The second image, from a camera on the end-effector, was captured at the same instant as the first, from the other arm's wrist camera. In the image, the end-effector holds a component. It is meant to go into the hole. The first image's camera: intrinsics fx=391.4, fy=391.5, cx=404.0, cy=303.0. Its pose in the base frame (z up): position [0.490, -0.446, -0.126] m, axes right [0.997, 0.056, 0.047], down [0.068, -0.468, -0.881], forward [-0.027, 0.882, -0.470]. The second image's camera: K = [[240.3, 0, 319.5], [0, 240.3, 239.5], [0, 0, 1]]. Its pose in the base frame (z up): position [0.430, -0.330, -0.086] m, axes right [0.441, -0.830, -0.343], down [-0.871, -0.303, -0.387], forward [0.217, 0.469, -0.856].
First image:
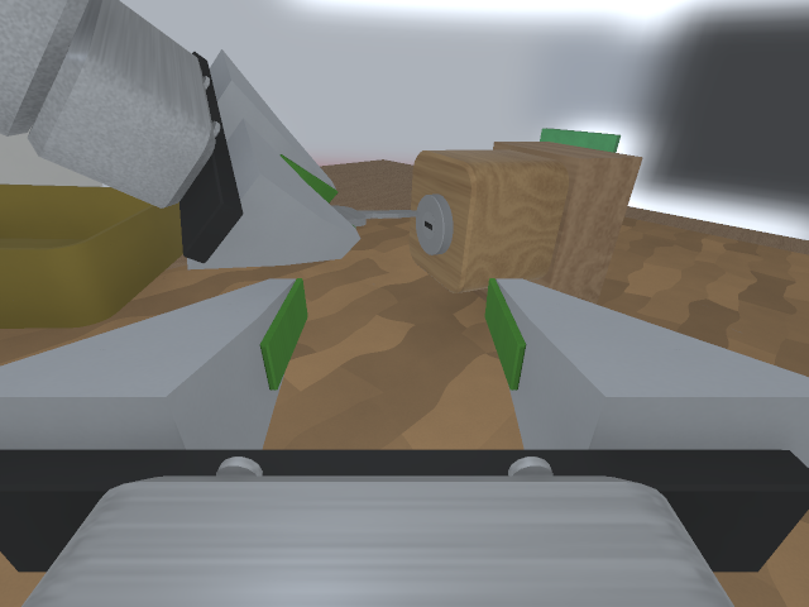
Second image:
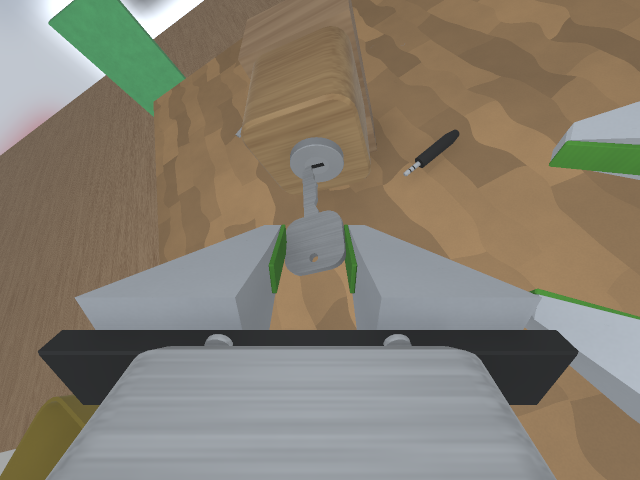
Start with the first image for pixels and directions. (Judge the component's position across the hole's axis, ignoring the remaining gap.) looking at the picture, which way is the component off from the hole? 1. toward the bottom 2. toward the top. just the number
2

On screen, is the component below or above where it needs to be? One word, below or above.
above

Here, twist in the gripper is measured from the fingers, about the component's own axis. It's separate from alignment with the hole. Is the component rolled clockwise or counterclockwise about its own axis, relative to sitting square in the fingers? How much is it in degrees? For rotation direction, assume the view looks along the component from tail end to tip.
Counterclockwise, 22°

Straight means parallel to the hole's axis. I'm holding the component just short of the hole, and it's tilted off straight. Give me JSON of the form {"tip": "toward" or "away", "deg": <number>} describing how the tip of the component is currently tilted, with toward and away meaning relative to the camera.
{"tip": "away", "deg": 7}

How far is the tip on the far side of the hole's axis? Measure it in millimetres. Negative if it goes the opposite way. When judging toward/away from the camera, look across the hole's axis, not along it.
0.0
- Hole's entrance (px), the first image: (428, 225)
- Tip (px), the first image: (417, 213)
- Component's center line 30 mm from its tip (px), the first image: (362, 215)
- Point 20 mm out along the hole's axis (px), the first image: (392, 228)
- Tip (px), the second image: (309, 167)
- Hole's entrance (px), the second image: (316, 165)
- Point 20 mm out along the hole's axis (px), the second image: (316, 195)
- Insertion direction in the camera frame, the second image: [0.00, -0.91, 0.41]
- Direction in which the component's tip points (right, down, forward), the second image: [-0.07, -0.86, 0.50]
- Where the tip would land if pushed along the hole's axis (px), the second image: (309, 159)
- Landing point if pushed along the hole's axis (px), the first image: (427, 212)

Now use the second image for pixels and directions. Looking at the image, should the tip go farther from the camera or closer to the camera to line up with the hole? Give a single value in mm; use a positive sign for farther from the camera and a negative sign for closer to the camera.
4.8
